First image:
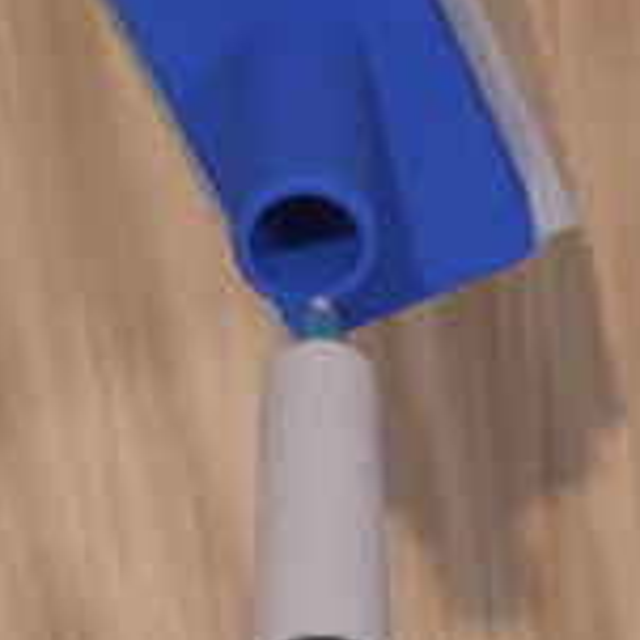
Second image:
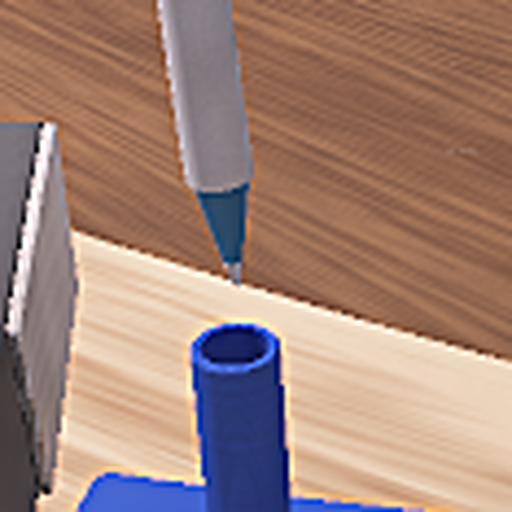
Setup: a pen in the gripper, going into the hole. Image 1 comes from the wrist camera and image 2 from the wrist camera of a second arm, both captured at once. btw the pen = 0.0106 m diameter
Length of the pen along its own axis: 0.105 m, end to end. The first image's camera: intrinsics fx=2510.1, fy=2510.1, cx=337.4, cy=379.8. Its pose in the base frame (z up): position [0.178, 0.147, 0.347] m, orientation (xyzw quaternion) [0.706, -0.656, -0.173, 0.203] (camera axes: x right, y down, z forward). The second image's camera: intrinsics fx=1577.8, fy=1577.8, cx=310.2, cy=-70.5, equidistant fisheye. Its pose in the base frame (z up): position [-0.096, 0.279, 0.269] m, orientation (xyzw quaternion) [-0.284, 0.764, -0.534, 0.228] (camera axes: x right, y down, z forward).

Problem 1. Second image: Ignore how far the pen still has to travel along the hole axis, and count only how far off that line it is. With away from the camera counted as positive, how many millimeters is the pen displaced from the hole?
1 mm

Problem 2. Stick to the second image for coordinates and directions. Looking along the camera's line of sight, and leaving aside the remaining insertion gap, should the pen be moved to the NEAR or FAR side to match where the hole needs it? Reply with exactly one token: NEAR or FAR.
NEAR

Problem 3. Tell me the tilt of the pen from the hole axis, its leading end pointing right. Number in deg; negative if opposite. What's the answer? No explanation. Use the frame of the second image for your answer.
4

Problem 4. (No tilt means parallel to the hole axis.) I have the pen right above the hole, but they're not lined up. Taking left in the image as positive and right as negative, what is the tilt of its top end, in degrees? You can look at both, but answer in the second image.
4°

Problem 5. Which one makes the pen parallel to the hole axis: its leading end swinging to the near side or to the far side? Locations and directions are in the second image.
Far side

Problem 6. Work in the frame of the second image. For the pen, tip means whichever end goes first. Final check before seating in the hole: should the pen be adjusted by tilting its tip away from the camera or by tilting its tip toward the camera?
It should be adjusted by tilting its tip 2° away from the camera.
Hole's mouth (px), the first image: (305, 244)
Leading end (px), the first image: (320, 300)
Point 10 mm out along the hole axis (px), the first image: (306, 293)
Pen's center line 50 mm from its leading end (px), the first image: (320, 570)
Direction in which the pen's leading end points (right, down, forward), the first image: [-0.01, -0.45, 0.89]
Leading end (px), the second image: (236, 285)
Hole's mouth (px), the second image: (235, 346)
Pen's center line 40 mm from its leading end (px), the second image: (201, 52)
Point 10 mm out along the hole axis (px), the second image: (230, 294)
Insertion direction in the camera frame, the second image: [0.04, 0.94, 0.33]
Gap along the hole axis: 11 mm
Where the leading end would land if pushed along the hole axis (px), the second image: (241, 343)
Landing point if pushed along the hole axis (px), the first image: (318, 246)

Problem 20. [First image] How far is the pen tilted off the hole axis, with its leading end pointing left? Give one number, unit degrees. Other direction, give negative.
-1
